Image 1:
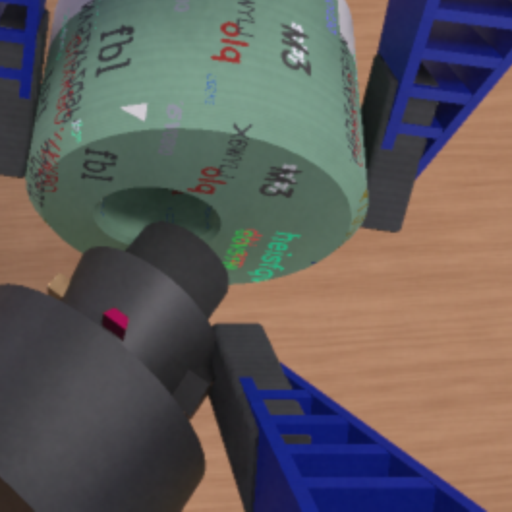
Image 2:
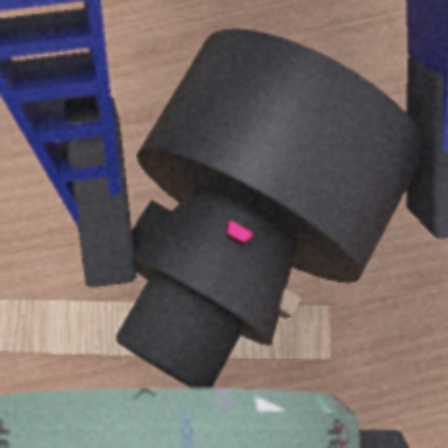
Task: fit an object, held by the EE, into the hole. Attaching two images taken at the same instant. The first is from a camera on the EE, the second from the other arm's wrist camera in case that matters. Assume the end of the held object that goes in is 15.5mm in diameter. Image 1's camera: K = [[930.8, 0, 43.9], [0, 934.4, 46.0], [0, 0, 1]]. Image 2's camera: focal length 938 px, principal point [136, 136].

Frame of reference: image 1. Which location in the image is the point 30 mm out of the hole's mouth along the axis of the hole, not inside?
[141, 422]

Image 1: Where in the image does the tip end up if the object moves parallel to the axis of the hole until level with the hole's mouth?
[187, 232]

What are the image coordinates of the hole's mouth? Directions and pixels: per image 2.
[197, 399]

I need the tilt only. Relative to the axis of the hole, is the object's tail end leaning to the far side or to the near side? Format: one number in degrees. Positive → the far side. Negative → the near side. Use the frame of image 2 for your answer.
-1

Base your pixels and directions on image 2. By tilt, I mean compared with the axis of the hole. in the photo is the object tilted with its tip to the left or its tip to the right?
left

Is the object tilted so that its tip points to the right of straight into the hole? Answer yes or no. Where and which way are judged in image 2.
no

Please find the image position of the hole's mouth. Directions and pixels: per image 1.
[156, 220]

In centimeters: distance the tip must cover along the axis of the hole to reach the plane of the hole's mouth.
0.44 cm

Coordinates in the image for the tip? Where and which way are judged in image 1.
[186, 258]

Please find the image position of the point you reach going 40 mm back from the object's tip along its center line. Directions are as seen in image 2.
[292, 133]

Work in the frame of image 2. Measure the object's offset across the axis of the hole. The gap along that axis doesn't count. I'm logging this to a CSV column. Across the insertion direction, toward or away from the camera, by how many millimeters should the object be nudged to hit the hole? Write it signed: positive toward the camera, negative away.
2.2

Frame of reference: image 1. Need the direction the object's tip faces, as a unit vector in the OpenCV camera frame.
[0.62, -0.57, 0.54]

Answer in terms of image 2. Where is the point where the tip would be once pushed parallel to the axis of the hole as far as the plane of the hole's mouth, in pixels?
[160, 400]

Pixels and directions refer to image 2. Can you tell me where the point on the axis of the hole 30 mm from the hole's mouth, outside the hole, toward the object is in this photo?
[193, 188]

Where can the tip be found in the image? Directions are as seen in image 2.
[160, 368]

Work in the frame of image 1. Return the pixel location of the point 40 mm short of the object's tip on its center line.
[17, 476]
